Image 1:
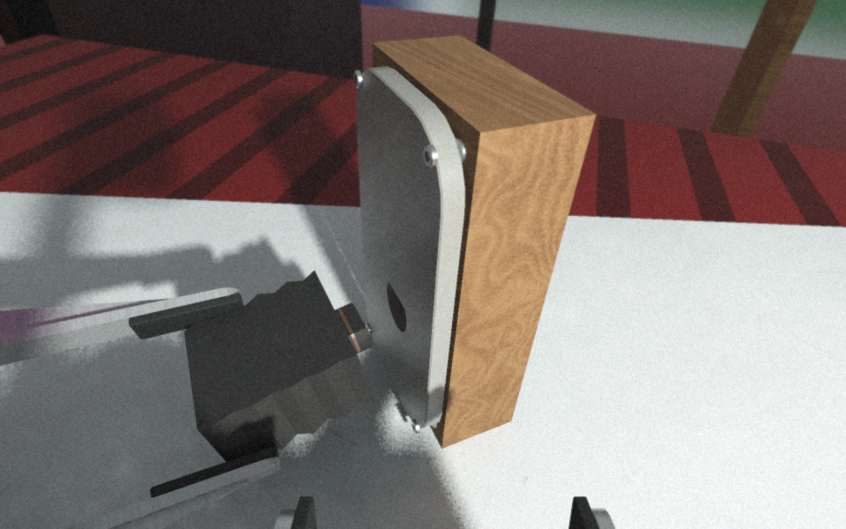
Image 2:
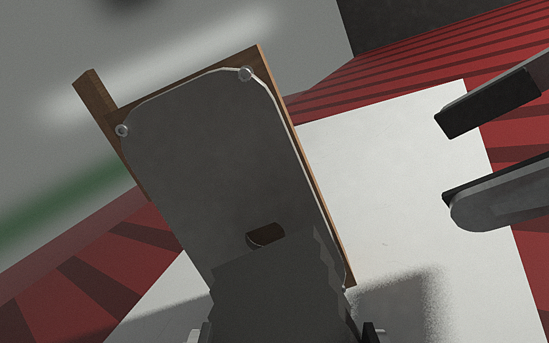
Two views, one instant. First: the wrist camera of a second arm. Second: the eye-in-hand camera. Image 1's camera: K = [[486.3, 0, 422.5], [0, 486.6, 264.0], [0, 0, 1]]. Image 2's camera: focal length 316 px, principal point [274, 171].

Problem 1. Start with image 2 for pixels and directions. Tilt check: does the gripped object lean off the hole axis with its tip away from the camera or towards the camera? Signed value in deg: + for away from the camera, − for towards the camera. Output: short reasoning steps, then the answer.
Tip at [272, 253]
30 mm back along its center line: [284, 332]
If it were straight, that would be at [272, 322]
The difference has a component of 12.4 px away from the camera
At about 2.69 px/mm, that's 12.4 / 2.69 = 4.6 mm
Its rear end leans asin(4.6 / 30) = 9° that way, so its tip points towards the camera
Answer: -9
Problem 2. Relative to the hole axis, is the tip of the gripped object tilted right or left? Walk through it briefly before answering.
Tip at [272, 253]
30 mm back along its center line: [284, 332]
If it were straight, that would be at [272, 322]
The difference has a component of 13.0 px right
At about 3.65 px/mm, that's 13.0 / 3.65 = 3.6 mm
Its rear end leans asin(3.6 / 30) = 7° that way, so its tip points left
Answer: left
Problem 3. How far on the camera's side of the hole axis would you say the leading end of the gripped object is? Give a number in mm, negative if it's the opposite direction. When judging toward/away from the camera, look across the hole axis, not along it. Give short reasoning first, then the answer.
Image 2: tip at [272, 253], hole at [265, 237]
Image 1: tip at [362, 323], hole at [396, 306]
Let g be the gap along the axis, d the offset away from image 2's camera, and s the offset to the right in image 2
s ≈ 2.7 mm
In image 2 it looks 5.5 mm out along the axis: 0.56 g + 0.83 d - 0.02 s = 5.5
In image 1 it looks 10.7 mm out along the axis: 0.96 g + 0.25 d - 0.09 s = 10.7
Solving: g = 11.7 mm, d = -1.2 mm
Answer: 1.2
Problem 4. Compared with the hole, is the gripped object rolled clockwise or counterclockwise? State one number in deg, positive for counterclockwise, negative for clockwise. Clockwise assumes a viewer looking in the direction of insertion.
3
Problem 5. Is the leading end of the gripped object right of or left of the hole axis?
right
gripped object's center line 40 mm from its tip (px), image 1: [226, 387]
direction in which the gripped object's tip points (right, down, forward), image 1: [0.89, -0.40, 0.24]
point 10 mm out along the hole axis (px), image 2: [264, 253]
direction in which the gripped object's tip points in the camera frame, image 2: [-0.12, -0.52, 0.85]
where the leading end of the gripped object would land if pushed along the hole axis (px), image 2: [272, 234]
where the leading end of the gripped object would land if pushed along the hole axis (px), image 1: [399, 313]
